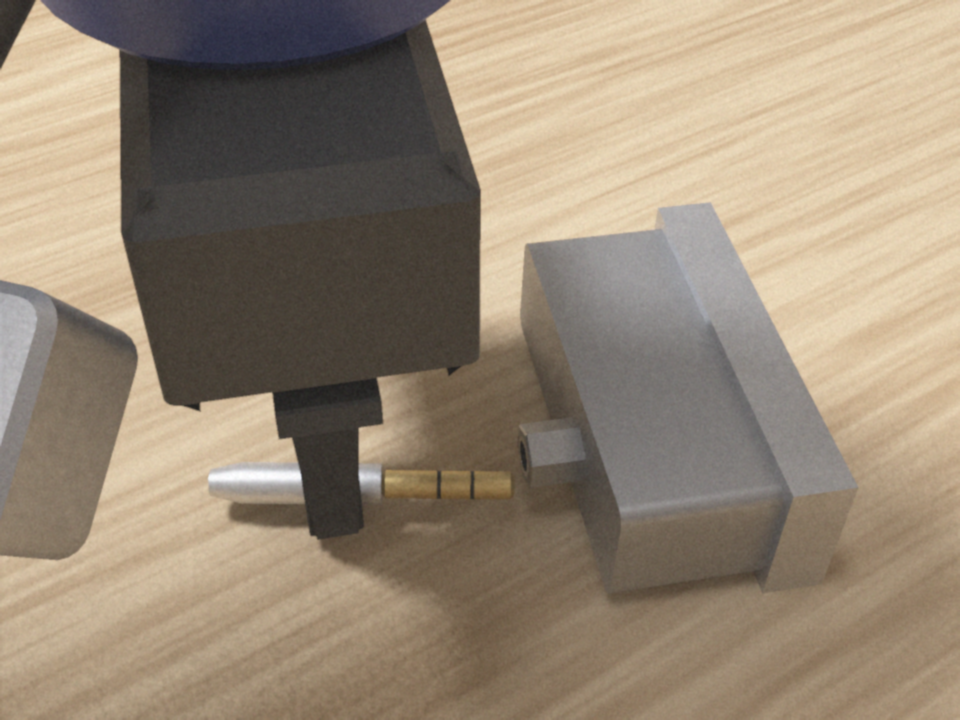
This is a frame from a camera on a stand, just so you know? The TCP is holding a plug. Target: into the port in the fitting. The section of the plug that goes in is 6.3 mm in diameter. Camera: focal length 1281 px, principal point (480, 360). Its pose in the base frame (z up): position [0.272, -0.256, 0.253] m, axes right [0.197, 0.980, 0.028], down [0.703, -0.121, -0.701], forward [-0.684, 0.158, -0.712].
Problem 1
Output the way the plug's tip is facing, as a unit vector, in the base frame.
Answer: [0.19, 0.98, 0.00]

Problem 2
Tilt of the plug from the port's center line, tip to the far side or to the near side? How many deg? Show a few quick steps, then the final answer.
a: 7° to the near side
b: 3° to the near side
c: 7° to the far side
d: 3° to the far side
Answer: If it were straight, the plug would be seen about 80° from end-on
It's seen about 87° from end-on
Its rear end leans 87 - 80 = 7° to the far side, so its tip points to the near side
=> a

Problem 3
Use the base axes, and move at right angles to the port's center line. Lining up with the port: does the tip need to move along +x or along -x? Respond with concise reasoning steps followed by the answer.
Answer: Move toward the bottom of the picture ≈ -6.3 mm, along [0.78, 0.00, -0.62]
Move to the far side ≈ -3.3 mm, along [-0.62, 0.00, -0.78]
x: -6.3 × 0.78 + -3.3 × -0.62 = -2.9 mm
=> -x

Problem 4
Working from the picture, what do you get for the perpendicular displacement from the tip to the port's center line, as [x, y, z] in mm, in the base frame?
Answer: [-2.9, 0.0, 6.5]

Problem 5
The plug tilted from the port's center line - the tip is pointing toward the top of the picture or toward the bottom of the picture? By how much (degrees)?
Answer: 8° down

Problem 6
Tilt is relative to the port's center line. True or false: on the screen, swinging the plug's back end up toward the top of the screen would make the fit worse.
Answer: True

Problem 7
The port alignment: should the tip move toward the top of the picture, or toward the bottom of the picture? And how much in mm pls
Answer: 6.3 mm up

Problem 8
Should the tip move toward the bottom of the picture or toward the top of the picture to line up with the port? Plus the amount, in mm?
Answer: 6.3 mm up

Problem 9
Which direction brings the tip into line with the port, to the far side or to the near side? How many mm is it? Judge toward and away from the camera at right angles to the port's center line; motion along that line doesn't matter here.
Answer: 3.3 mm to the near side

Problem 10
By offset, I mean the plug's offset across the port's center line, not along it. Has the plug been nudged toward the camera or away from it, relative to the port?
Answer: Away from it

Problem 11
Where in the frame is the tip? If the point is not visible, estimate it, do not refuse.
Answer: (514, 485)

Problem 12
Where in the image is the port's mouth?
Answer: (523, 456)

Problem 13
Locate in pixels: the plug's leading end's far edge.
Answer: (513, 485)

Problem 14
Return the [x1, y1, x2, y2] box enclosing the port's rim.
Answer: [520, 440, 527, 471]

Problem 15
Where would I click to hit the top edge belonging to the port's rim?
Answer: (521, 440)

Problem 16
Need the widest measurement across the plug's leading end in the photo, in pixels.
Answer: 20

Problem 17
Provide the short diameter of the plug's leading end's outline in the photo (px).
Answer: 1

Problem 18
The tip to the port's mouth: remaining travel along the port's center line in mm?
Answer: 2.5 mm

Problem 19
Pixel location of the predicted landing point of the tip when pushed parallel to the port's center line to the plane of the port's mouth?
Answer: (524, 484)
